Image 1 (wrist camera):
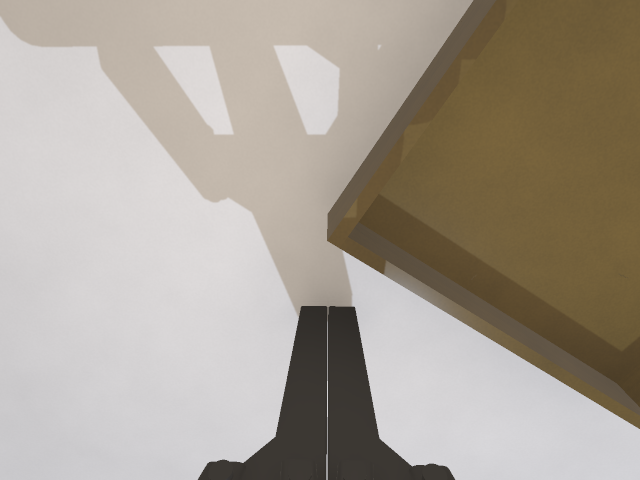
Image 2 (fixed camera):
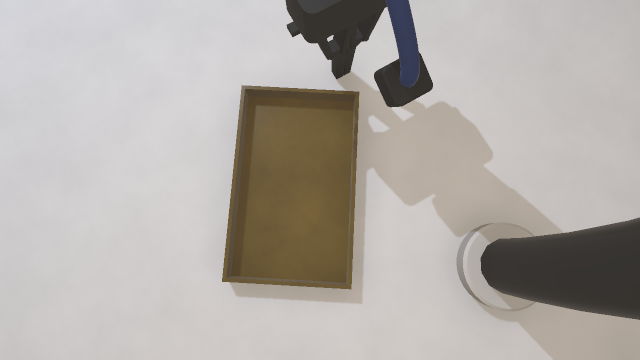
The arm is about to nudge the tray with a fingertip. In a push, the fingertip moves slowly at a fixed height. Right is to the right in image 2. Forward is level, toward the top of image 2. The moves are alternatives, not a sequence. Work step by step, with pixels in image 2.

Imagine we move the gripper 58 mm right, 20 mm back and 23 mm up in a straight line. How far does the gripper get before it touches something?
Path of the gripper's tip: (340, 71) to (394, 78)
Height above the table: 4 mm to 27 mm
Nothing is in the way.
Answer: All the way

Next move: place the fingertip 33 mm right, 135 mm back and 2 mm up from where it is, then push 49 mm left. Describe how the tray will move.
Center of mass: (294, 184)
Path: (372, 184) to (328, 184)
The line of the push goes through the center of mass.
That leaves almost no lever to turn it.
Answer: It slides along with almost no turn.

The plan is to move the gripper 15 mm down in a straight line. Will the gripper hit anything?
Path of the gripper's tip: (340, 71) to (340, 77)
Height above the table: 4 mm to -11 mm
After 6 mm, a finger hits the table at (336, 81).
Answer: Yes
